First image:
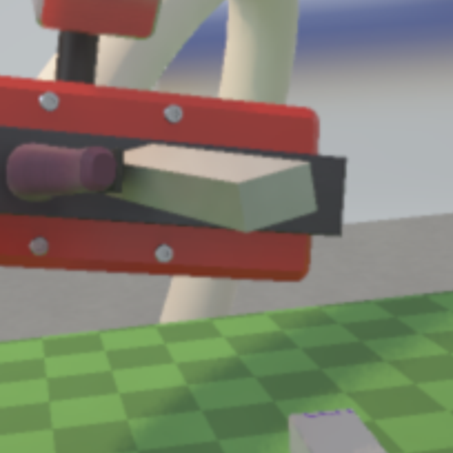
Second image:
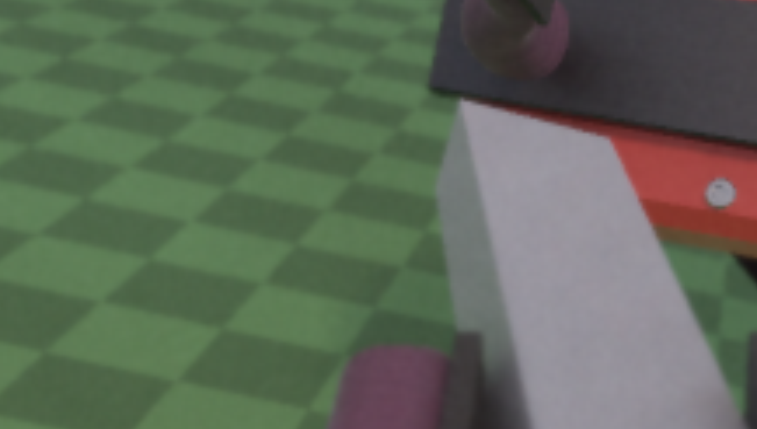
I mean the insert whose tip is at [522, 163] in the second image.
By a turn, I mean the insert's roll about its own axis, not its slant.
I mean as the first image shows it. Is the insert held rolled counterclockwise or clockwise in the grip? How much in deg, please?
Counterclockwise, 18 degrees
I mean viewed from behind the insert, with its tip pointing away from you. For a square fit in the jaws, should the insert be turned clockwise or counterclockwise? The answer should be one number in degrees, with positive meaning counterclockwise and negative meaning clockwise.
+18
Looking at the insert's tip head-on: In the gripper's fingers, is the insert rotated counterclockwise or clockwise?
Counterclockwise
